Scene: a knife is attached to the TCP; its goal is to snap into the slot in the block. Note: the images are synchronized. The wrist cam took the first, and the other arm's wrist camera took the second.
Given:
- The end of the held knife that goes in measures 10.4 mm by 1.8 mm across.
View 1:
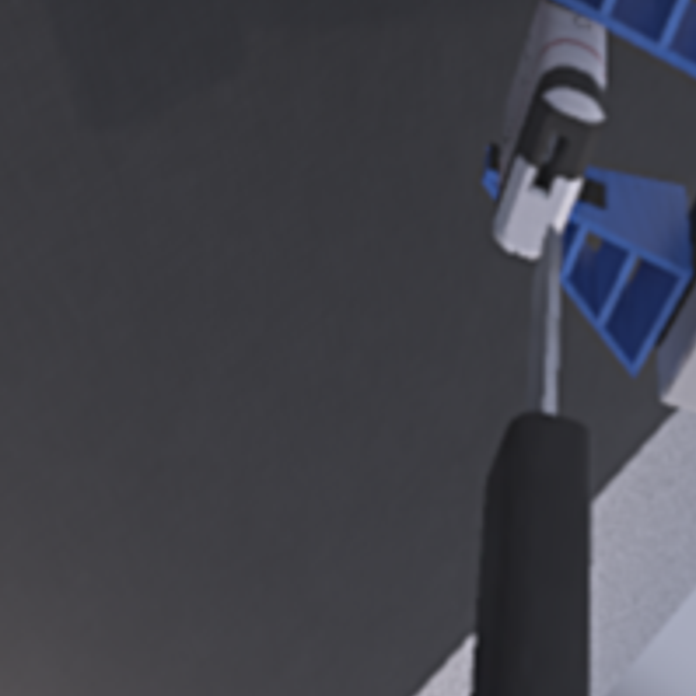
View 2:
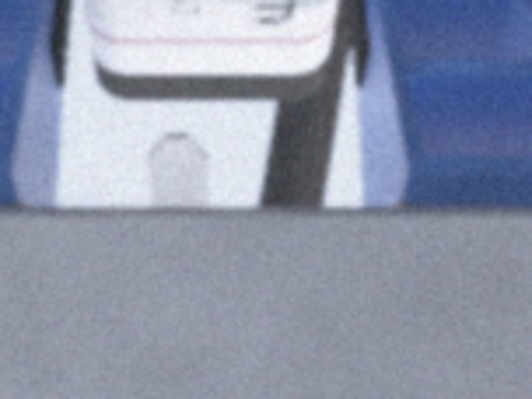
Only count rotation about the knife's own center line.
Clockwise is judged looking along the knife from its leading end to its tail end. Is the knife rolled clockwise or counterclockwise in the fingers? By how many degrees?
Counterclockwise, 17°

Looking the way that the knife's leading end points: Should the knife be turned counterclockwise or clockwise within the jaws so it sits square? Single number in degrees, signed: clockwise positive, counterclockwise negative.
-17

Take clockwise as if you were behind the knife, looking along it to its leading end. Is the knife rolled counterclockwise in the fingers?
No

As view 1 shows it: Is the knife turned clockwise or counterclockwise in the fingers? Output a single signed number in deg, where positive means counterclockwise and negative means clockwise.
-17
